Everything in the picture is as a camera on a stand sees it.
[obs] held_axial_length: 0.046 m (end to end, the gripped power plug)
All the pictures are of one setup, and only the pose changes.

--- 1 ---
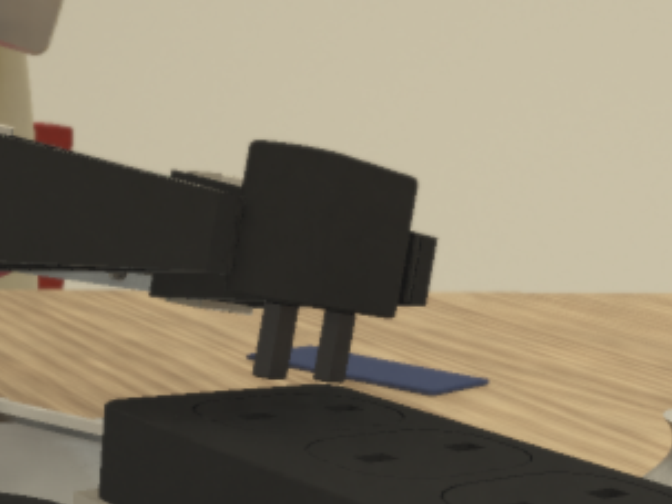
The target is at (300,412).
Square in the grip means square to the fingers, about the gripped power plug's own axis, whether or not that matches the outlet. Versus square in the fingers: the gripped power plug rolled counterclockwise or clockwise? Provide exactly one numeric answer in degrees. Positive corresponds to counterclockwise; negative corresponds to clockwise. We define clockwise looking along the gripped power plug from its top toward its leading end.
19.9

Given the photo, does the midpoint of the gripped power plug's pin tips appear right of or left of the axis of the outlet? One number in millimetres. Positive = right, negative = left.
-1
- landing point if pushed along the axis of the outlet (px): (296,417)
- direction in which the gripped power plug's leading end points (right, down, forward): [-0.16, 0.99, -0.05]
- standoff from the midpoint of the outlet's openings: 8 mm

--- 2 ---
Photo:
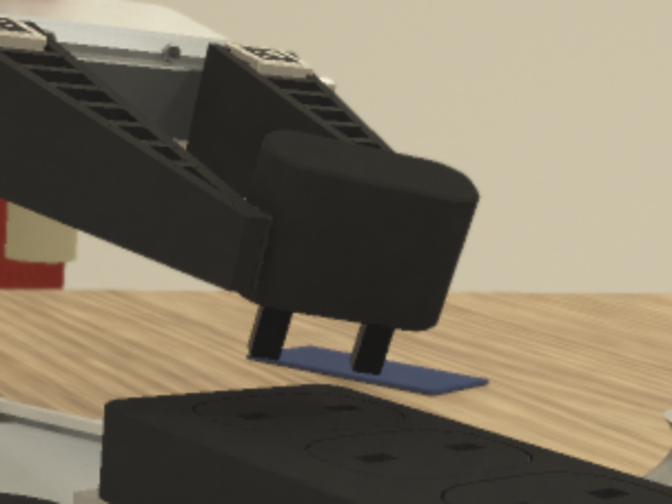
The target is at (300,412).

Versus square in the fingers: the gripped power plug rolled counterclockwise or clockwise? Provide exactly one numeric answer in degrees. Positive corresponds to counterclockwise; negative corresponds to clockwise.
-23.9

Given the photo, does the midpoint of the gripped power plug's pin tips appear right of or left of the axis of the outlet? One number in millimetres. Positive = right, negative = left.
2
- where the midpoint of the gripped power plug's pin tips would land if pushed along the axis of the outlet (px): (310,411)
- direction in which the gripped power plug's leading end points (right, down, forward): [-0.33, 0.89, 0.32]
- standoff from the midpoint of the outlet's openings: 10 mm

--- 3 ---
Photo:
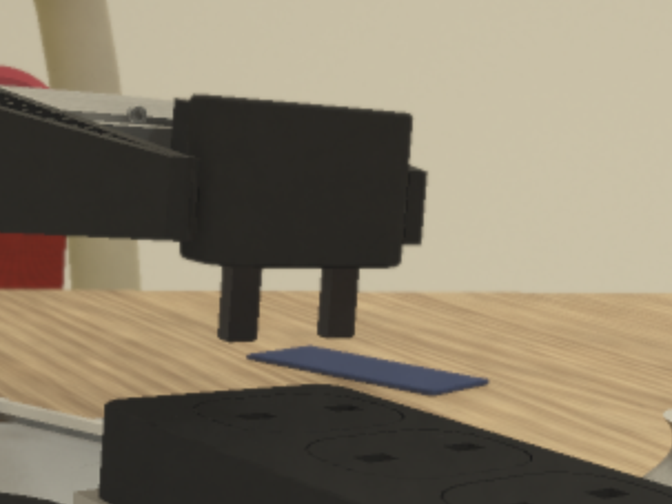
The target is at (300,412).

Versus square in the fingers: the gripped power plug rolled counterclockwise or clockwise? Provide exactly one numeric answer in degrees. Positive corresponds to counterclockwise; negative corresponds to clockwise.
0.0

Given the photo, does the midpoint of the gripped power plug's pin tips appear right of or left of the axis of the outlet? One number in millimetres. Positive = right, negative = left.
-4
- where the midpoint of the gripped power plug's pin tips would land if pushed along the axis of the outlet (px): (280,431)
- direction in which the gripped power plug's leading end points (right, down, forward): [-0.09, 0.99, 0.09]
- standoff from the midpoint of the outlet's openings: 18 mm

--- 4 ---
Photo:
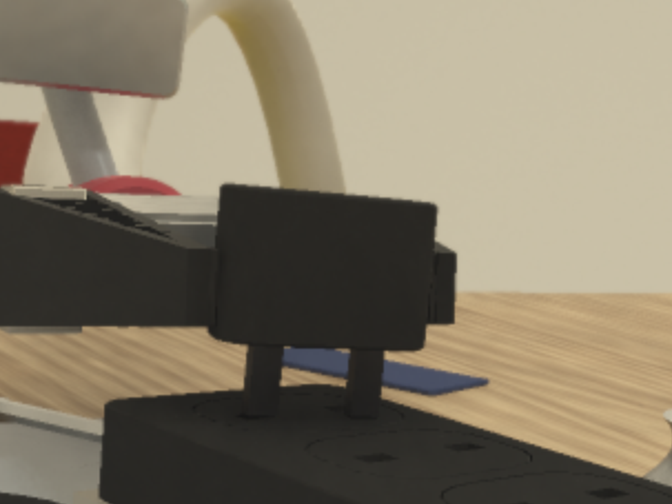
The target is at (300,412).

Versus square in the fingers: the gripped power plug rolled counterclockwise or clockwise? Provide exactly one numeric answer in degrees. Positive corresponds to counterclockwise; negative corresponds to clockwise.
0.0

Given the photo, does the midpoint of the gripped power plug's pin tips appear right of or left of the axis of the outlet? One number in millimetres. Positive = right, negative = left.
2
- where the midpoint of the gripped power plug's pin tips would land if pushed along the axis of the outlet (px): (310,419)
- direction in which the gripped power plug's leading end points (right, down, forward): [-0.10, 0.99, 0.04]
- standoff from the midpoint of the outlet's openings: 1 mm

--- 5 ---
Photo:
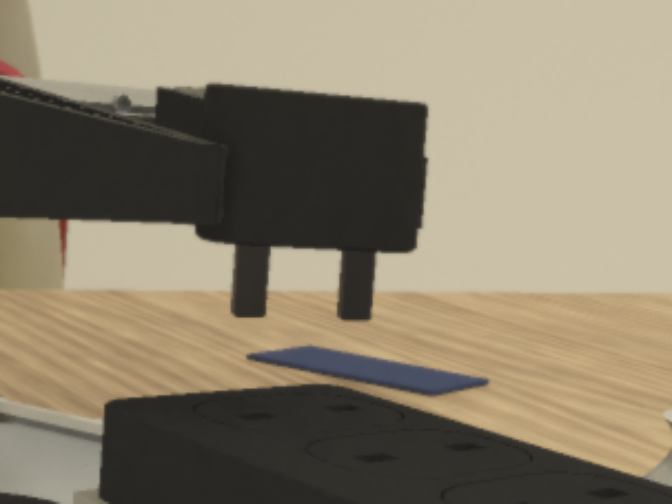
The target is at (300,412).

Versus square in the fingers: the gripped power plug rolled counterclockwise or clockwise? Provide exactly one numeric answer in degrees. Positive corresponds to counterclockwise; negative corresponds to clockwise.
-22.4

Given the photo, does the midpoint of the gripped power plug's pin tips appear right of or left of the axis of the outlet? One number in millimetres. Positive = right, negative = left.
-1
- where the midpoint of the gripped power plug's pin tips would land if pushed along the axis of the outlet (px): (293,417)
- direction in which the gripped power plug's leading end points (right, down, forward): [-0.09, 0.99, 0.08]
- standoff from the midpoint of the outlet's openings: 21 mm
